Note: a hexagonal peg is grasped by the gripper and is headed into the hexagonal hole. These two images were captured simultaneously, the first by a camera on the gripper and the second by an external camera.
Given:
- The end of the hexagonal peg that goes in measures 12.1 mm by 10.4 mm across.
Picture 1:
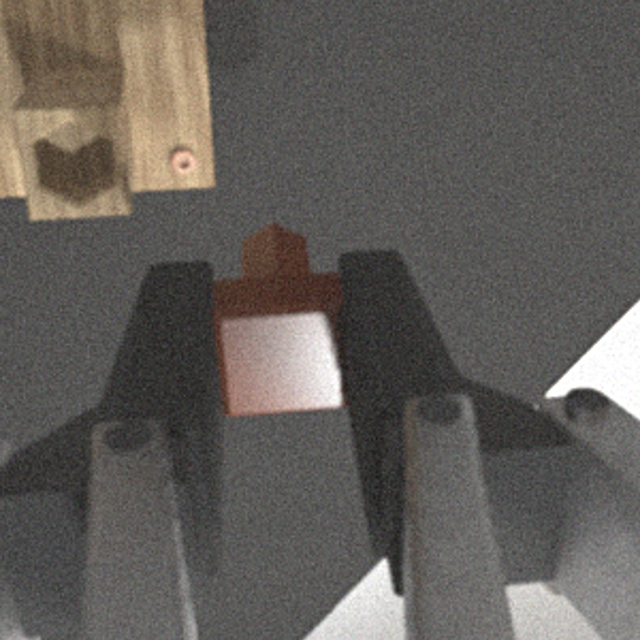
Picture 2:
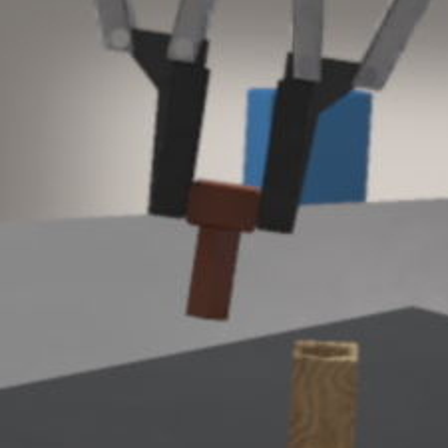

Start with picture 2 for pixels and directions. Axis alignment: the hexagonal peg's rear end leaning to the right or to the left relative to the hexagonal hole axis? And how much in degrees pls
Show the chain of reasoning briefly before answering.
Tip at (207, 316)
30 mm back along its center line: (225, 195)
If it were straight, that would be at (213, 195)
The difference has a component of 11.5 px to the right
At about 4.09 px/mm, that's 11.5 / 4.09 = 2.8 mm
Its rear end leans asin(2.8 / 30) = 5° that way, so its tip points to the left
=> 5° right
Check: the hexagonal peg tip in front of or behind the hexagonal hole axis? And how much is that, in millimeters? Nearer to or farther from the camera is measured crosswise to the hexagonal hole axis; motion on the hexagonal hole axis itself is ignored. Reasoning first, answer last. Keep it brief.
Picture 2: tip at (207, 316), hexagonal hole at (326, 350)
Picture 1: tip at (275, 255), hexagonal hole at (73, 164)
Let g be the gap along the axis, d the offset away from picture 2's camera, and s the offset to the right in picture 2
s ≈ -29.2 mm
In picture 2 it looks 6.8 mm out along the axis: 0.97 g + 0.25 d + 0.01 s = 6.8
In picture 1 it looks 4.2 mm out along the axis: 0.27 g + 0.88 d + 0.39 s = 4.2
Solving: g = 3.0 mm, d = 16.8 mm
=> 16.8 mm behind
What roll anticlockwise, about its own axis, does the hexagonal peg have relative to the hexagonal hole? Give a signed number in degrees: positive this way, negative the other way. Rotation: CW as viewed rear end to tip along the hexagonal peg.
2
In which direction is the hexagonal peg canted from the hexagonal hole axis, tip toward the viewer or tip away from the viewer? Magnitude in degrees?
5° toward
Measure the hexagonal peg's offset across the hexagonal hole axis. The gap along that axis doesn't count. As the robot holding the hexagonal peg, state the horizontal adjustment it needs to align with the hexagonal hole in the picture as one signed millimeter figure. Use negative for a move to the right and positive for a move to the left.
-29.2 mm
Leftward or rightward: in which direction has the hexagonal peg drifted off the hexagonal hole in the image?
Leftward
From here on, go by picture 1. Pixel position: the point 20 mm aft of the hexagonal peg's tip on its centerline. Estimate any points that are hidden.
(279, 316)
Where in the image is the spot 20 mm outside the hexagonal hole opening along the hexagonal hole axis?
(62, 203)
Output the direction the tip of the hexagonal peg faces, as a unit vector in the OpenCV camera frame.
[-0.14, -0.50, 0.85]
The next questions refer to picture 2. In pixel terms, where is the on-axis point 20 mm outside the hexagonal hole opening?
(331, 267)
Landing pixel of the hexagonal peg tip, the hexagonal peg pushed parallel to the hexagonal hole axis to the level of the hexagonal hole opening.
(206, 328)
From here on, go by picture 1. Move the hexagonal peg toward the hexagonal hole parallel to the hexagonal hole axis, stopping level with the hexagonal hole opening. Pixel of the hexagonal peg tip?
(273, 249)
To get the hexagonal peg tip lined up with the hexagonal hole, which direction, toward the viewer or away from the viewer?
Toward
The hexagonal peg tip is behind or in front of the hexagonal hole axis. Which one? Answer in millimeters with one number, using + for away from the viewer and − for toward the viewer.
15.8
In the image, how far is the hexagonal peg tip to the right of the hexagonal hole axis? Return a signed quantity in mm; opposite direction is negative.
29.8
